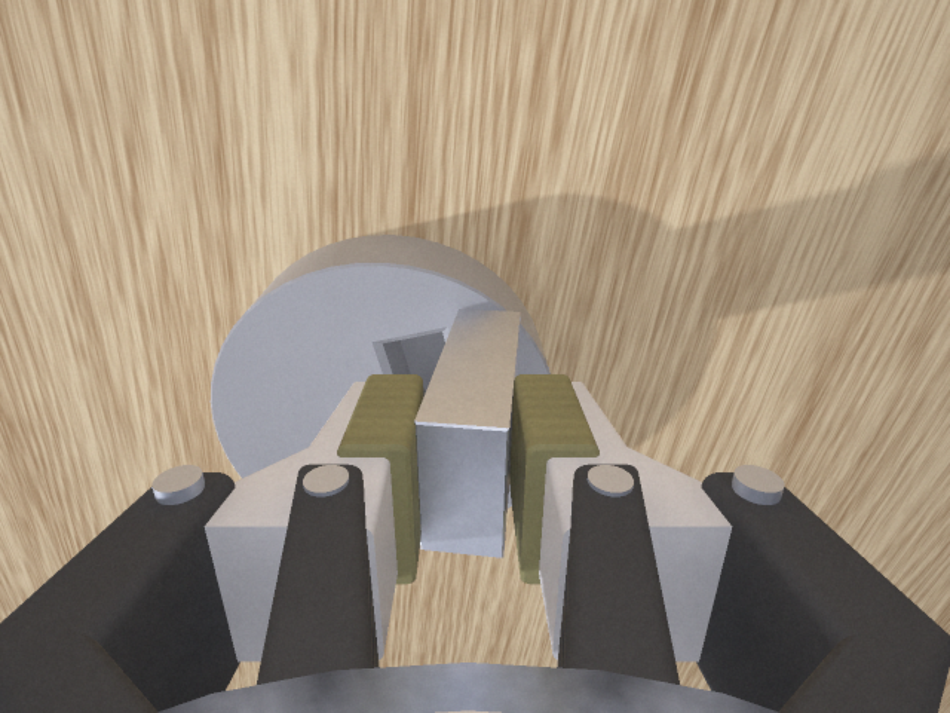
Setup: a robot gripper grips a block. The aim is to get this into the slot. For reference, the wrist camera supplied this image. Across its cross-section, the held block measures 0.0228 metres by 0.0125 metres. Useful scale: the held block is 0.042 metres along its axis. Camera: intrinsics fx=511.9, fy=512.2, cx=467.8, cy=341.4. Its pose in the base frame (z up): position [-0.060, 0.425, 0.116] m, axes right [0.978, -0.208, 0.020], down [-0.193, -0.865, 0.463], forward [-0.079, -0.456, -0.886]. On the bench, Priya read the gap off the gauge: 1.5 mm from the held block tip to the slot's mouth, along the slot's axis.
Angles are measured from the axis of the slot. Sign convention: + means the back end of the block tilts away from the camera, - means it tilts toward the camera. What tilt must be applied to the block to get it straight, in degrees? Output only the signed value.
+2.6

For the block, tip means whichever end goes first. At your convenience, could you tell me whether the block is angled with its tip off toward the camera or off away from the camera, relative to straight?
Away

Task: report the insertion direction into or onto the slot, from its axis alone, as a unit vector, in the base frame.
[0.00, 0.00, -1.00]

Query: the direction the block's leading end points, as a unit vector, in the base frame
[0.13, -0.08, -0.99]

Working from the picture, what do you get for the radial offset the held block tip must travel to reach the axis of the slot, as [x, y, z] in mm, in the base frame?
[-15.0, -4.6, 0.0]

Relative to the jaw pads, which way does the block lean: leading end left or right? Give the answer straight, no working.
right

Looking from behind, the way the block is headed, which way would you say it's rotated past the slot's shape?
Clockwise.

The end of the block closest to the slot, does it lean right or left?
It leans right.

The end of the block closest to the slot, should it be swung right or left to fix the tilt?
It should be swung left.

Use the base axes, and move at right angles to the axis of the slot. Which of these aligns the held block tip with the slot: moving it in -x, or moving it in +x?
-x

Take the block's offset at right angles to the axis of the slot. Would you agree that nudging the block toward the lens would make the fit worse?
Yes

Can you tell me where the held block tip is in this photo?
[488, 360]

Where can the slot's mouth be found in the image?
[425, 387]

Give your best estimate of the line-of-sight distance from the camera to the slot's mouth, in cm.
11.4 cm

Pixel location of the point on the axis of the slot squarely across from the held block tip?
[425, 391]

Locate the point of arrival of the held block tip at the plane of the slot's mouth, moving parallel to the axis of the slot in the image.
[488, 356]

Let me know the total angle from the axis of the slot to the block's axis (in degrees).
8.8°
